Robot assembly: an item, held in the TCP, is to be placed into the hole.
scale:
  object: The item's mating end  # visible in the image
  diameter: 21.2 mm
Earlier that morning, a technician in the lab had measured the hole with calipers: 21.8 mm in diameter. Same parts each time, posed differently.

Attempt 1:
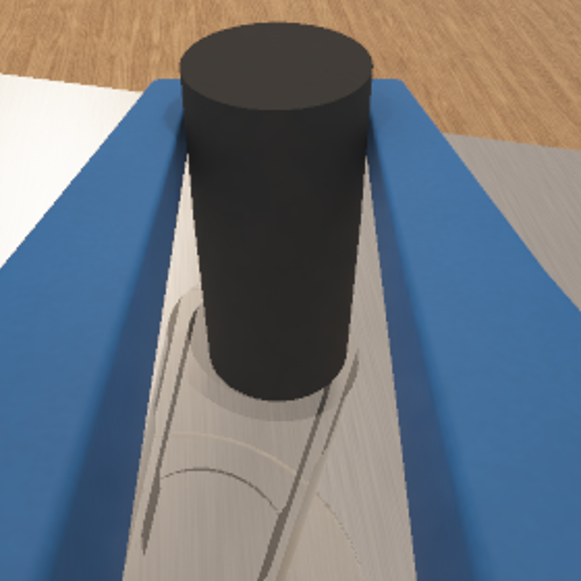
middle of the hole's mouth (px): (264, 340)
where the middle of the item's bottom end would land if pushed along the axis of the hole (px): (274, 359)
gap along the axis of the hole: 2.5 mm

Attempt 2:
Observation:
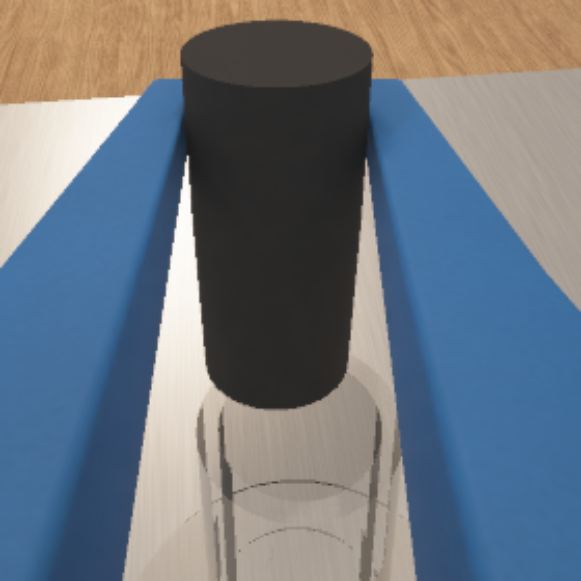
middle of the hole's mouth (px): (300, 424)
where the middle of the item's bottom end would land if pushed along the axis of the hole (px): (277, 396)
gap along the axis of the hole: 7.6 mm

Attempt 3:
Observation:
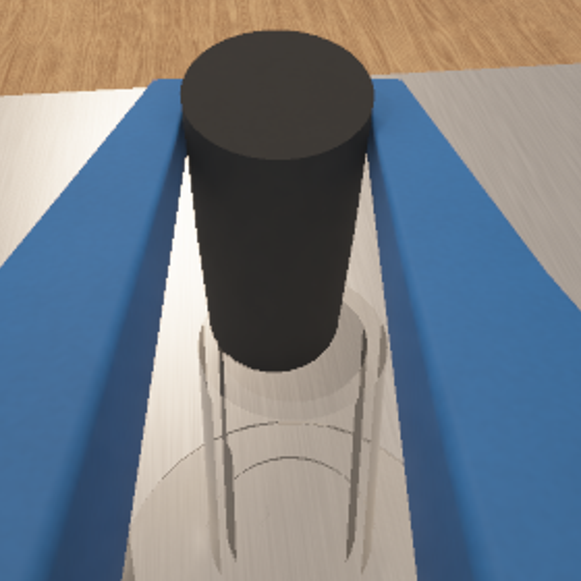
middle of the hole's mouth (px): (292, 339)
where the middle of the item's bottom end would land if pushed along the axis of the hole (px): (274, 329)
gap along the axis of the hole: 3.3 mm

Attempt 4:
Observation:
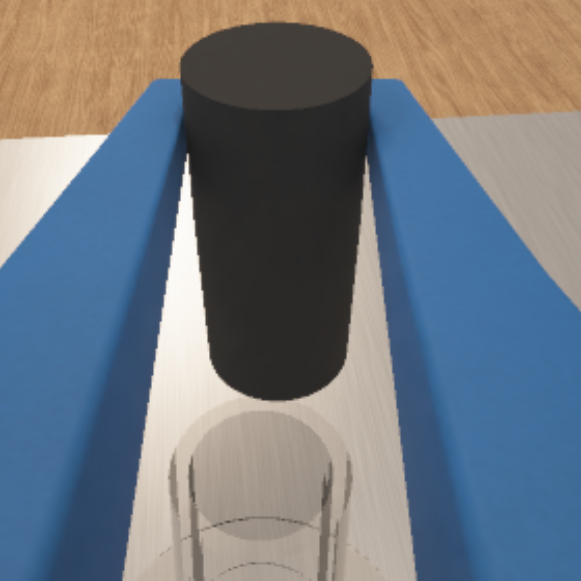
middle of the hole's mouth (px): (260, 470)
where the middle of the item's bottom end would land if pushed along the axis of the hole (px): (276, 469)
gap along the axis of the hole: 25.8 mm

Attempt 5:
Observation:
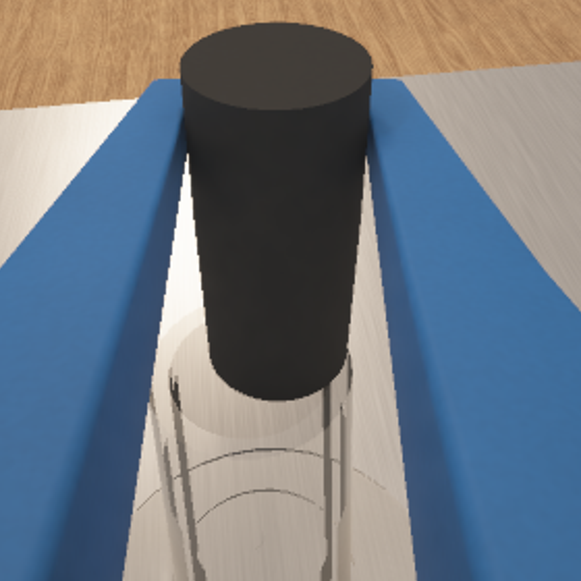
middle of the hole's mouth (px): (249, 368)
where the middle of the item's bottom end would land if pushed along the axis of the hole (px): (278, 349)
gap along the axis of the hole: 0.6 mm
